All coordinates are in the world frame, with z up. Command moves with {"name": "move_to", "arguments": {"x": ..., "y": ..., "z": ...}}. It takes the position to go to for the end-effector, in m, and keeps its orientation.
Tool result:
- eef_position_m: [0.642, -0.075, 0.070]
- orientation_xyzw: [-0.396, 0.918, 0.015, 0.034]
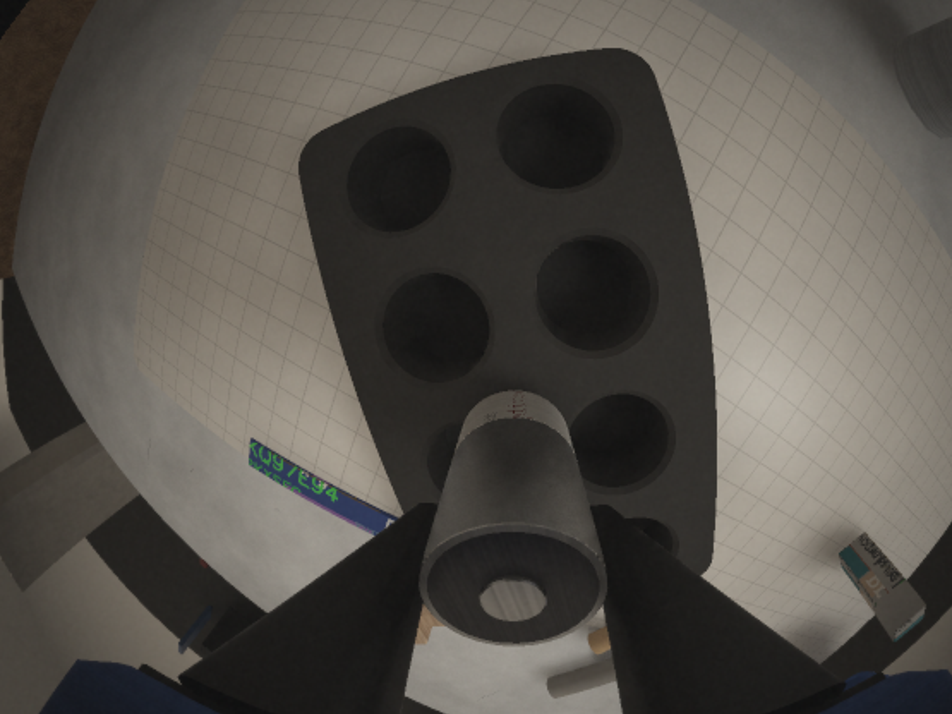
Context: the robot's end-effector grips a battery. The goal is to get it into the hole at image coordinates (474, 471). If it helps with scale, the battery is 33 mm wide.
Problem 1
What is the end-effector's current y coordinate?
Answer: -0.075 m
